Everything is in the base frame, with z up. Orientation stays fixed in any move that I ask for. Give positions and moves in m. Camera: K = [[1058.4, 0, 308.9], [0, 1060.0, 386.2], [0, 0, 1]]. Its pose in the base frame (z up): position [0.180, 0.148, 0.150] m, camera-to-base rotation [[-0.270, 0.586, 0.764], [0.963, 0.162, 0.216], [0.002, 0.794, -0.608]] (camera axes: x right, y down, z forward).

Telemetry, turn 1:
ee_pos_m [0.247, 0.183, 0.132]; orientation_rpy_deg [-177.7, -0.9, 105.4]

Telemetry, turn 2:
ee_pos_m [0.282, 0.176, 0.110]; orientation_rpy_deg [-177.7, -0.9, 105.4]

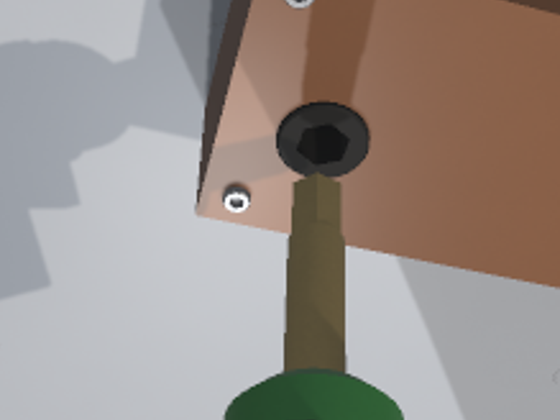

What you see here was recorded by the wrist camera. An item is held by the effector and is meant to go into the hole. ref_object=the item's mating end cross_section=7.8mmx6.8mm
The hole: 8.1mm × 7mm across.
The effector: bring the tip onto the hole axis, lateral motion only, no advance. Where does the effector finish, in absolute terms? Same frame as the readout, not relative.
[0.281, 0.177, 0.110]
